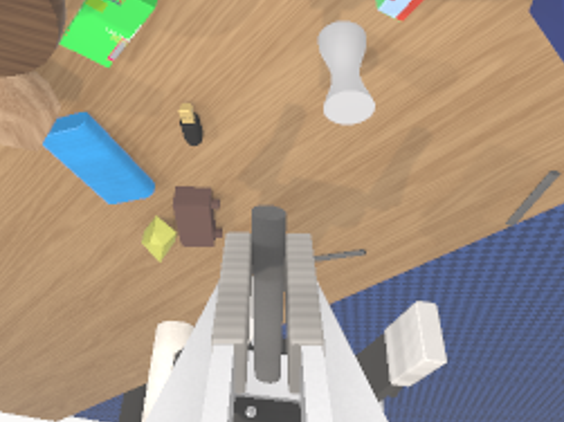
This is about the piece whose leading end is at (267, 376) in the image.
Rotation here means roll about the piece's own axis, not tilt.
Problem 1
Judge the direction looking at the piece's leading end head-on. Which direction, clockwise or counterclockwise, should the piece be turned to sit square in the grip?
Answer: Clockwise
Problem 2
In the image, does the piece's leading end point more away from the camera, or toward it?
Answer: Away
